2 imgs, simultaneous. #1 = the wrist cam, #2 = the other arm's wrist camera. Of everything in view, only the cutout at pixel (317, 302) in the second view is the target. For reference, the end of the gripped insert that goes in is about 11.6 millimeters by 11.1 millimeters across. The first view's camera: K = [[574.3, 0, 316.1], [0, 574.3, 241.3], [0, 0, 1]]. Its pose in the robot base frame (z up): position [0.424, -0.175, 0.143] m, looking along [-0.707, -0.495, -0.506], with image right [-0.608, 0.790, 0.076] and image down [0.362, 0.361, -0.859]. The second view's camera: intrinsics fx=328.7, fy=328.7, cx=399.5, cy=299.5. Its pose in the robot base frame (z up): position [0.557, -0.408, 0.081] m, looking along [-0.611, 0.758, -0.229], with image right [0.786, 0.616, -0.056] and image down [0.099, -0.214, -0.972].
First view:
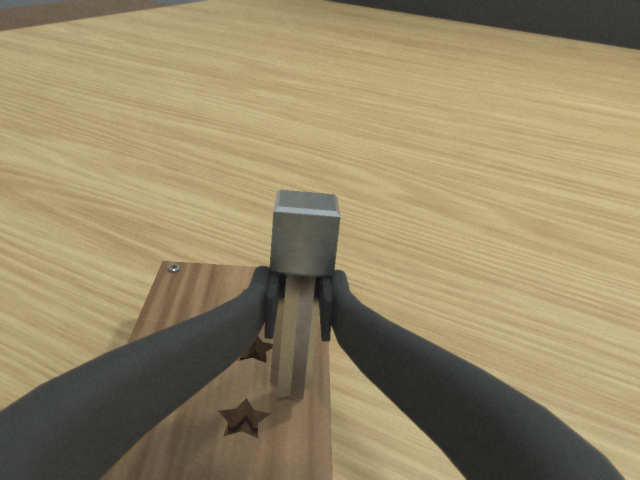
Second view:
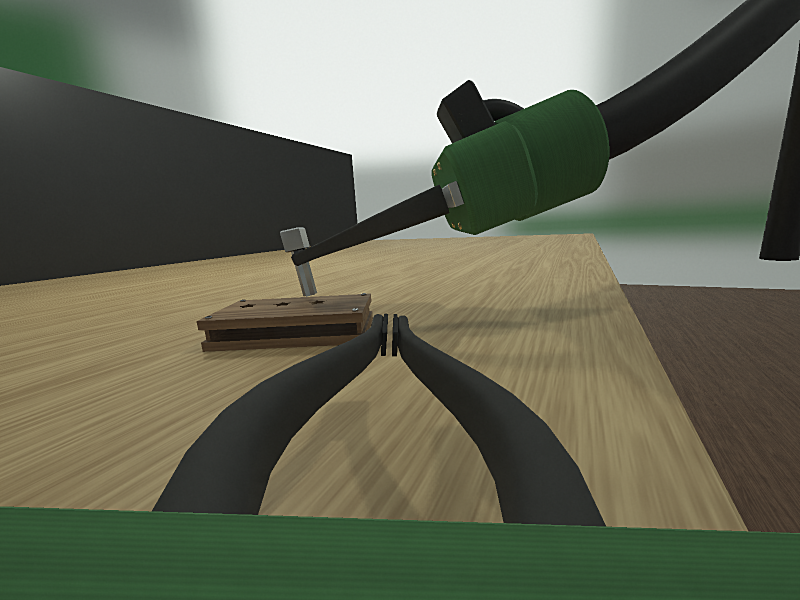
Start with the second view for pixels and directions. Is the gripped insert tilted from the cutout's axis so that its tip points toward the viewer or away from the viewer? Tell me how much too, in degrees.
Toward, 3 deg
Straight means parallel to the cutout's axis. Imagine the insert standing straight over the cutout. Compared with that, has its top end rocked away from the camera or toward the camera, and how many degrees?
Away from the camera, 3 degrees.
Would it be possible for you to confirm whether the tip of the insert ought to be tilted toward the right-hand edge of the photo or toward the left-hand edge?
It ought to be tilted toward the left-hand edge.
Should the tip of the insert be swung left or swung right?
It should be swung left.
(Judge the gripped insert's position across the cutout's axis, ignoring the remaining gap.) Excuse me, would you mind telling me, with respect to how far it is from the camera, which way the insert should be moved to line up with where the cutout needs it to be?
Nearer the camera
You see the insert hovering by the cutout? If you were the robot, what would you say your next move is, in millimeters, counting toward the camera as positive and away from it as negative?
+13.9 mm
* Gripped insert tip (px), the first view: [290, 387]
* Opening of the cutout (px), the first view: [243, 418]
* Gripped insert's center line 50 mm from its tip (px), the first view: [305, 218]
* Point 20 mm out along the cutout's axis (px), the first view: [244, 362]
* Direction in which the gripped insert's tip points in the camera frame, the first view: [-0.09, 0.93, 0.37]
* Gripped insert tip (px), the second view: [310, 294]
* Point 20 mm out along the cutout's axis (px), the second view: [314, 277]
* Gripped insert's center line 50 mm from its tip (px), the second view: [294, 235]
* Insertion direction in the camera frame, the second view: [0.06, 0.97, 0.23]
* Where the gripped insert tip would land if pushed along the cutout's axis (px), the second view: [311, 299]
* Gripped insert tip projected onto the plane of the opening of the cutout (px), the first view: [289, 397]
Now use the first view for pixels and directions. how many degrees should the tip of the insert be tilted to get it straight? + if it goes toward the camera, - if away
-9°
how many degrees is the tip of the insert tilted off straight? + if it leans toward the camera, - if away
+9°
